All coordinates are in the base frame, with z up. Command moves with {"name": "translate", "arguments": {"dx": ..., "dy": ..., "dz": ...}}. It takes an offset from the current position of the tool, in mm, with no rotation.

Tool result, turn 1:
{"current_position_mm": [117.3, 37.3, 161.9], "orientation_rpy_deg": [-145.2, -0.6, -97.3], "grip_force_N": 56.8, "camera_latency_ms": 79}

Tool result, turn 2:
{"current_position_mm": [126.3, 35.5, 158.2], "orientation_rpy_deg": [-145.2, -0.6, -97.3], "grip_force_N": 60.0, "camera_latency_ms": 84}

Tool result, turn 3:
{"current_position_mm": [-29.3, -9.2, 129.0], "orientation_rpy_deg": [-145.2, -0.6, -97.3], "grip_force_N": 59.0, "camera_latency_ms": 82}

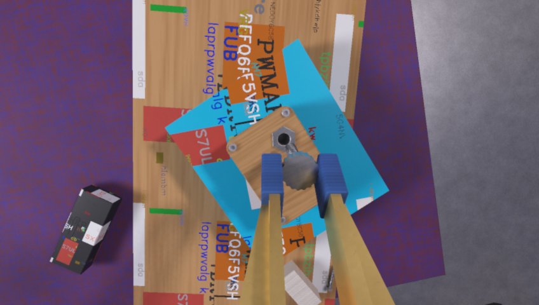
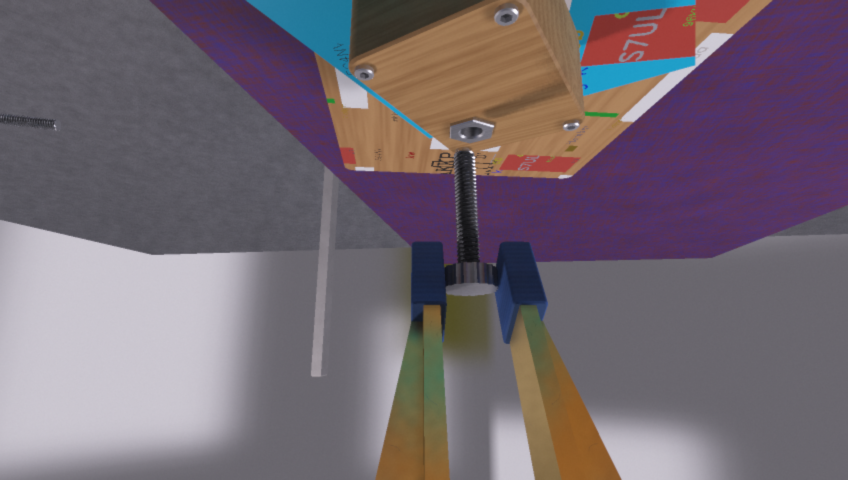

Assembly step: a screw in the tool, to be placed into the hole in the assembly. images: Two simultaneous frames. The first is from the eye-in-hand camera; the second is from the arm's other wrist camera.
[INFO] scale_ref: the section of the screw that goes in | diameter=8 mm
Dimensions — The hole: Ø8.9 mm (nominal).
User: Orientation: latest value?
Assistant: [-145.2, -0.6, -97.3]

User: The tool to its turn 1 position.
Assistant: {"name": "translate", "arguments": {"dx": 146.6, "dy": 46.5, "dz": 32.9}}

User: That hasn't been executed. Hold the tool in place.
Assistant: {"name": "translate", "arguments": {"dx": 0.0, "dy": 0.0, "dz": 0.0}}
